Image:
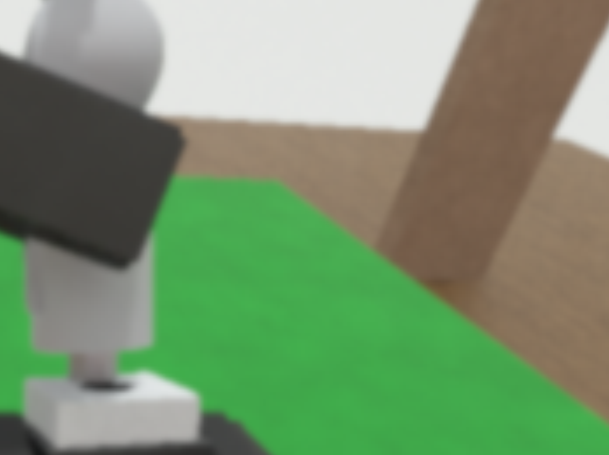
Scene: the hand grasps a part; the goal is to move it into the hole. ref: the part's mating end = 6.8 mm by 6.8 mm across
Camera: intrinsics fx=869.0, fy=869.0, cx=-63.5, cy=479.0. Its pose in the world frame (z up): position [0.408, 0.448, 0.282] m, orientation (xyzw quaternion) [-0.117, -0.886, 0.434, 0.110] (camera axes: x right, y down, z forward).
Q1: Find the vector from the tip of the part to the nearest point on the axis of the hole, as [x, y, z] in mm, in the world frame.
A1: [-0.5, 3.2, 1.3]

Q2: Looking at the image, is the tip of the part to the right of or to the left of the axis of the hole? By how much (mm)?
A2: Left, 2.1 mm

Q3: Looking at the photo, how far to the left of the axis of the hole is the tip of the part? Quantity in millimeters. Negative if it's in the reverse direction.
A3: 2.1

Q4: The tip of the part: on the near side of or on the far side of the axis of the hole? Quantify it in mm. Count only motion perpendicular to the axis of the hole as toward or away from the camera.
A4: Unclear from this view: probably between 5.0 mm to the near side and 7.0 mm to the far side. A closer look or another angle would help.

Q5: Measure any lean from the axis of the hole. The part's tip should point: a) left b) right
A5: a

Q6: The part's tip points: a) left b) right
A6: b

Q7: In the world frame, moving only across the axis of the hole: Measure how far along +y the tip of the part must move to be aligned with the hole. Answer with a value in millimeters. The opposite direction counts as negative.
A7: 3.2

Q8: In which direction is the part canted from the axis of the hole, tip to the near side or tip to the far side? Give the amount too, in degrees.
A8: Near side, 1°

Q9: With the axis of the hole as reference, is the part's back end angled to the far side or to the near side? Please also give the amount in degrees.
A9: Far side, 1°

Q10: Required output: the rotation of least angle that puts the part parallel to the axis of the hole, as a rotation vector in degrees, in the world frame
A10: [-3, -1, -1]

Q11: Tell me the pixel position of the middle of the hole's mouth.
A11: [106, 386]

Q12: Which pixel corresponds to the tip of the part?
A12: [92, 380]

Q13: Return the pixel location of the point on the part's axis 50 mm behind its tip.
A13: [84, 7]

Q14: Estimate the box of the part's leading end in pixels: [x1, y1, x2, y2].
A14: [68, 376, 116, 383]

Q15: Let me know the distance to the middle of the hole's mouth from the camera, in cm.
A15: 12.9 cm

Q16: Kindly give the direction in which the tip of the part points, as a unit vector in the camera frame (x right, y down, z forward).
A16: [0.07, 0.97, 0.25]

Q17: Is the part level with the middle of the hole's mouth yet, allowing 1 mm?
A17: Yes

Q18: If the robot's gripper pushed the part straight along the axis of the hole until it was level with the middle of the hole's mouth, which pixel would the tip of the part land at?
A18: [92, 383]

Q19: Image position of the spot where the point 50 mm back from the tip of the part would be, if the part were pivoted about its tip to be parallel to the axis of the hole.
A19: [101, 3]
